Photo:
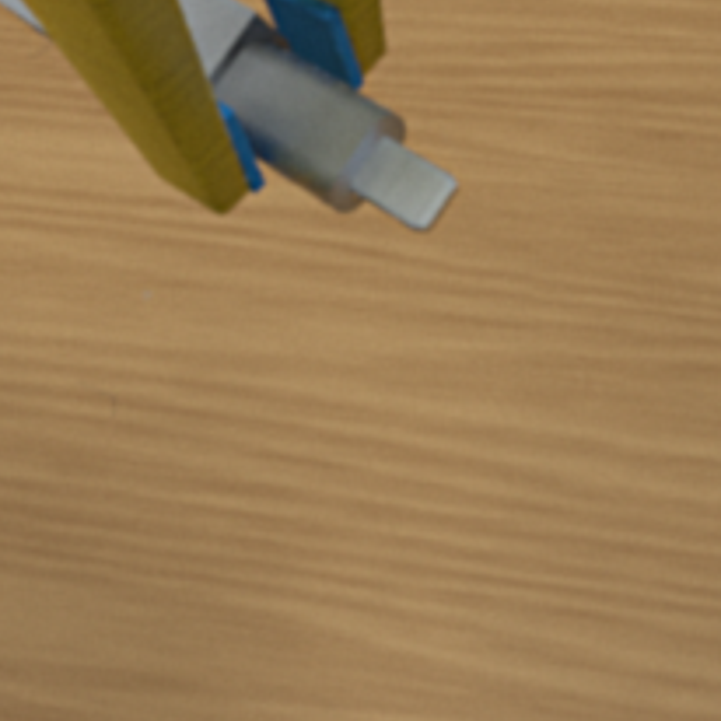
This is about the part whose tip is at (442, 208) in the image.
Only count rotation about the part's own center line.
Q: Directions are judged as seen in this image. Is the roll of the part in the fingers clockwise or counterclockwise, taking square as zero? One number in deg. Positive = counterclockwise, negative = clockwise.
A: 17.9
